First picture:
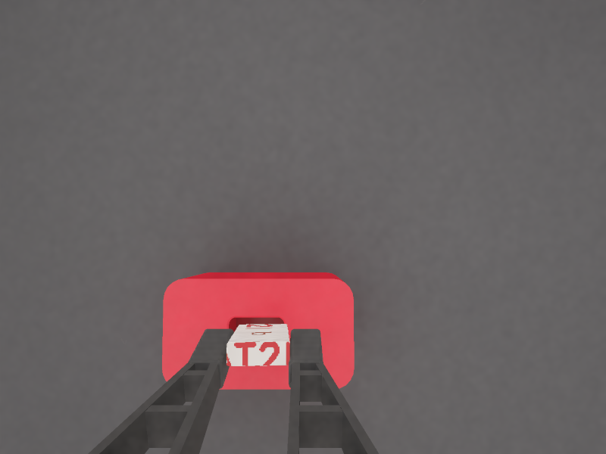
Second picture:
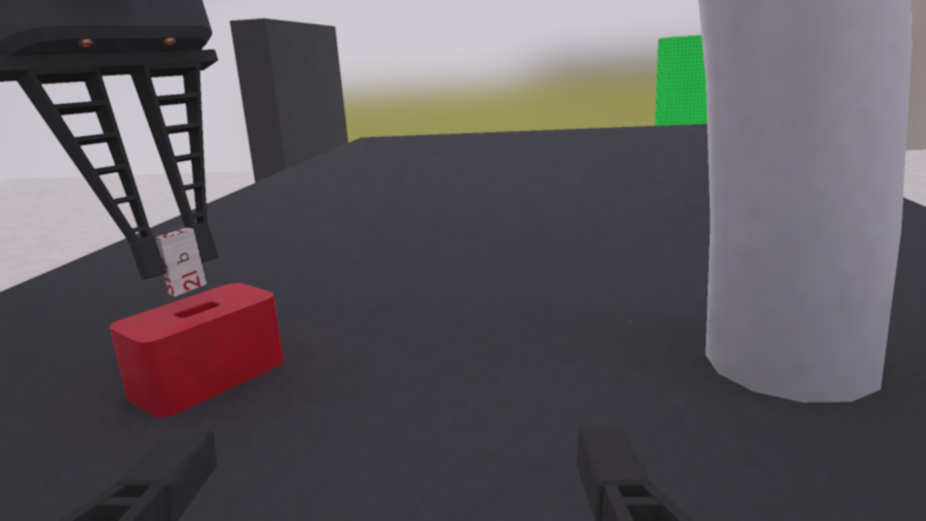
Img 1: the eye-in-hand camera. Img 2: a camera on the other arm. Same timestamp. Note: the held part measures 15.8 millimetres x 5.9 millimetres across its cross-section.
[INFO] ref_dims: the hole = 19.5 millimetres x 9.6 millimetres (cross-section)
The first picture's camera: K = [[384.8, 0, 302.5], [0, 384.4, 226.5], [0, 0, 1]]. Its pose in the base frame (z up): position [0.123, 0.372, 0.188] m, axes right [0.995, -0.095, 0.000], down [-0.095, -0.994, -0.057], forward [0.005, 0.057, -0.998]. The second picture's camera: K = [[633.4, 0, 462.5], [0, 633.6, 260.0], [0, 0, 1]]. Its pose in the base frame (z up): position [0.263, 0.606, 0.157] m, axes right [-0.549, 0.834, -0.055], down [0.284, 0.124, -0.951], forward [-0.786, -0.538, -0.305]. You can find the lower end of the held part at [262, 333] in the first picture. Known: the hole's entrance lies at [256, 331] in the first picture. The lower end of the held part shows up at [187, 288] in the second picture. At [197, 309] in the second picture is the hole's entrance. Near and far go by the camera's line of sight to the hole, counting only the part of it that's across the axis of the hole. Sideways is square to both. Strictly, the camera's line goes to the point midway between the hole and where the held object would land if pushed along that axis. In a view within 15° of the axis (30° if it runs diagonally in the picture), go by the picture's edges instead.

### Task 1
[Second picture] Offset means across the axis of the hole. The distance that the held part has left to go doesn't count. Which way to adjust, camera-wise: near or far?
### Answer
Far.
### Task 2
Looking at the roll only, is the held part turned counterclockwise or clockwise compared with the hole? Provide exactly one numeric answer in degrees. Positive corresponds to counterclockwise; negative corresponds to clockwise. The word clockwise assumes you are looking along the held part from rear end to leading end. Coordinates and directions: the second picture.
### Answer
0
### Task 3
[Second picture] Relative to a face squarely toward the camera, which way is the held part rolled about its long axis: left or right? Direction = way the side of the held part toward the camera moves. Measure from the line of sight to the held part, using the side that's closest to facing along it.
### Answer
right
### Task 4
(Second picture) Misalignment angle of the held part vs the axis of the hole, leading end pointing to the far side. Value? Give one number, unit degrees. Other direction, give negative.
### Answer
3
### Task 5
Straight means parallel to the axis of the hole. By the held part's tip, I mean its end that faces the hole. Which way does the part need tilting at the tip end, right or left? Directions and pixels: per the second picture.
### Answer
Left
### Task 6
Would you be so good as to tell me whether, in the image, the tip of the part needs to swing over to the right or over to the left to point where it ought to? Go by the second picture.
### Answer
It needs to swing 2° over to the left.
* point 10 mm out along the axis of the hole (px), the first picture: [252, 338]
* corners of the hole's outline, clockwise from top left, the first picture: [228, 317], [284, 317], [284, 345], [228, 345]
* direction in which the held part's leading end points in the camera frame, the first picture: [-0.06, 0.09, 0.99]
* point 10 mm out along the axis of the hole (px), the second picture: [193, 289]
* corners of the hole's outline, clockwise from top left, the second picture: [172, 314], [211, 300], [221, 304], [183, 318]
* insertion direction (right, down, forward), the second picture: [0.06, 0.95, 0.31]
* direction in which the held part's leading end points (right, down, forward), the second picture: [0.07, 0.93, 0.37]
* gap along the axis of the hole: 11.7 mm
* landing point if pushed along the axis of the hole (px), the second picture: [192, 312]
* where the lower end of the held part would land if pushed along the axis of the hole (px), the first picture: [266, 326]
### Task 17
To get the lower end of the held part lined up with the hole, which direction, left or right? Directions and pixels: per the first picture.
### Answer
left
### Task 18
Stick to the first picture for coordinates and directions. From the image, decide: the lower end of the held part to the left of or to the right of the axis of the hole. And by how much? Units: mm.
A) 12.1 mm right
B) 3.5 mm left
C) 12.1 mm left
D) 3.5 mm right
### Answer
D
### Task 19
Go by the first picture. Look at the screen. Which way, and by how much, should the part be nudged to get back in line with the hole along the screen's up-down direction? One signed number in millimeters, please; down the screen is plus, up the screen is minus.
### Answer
+1.8 mm
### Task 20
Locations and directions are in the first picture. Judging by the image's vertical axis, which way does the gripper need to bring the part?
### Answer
Down
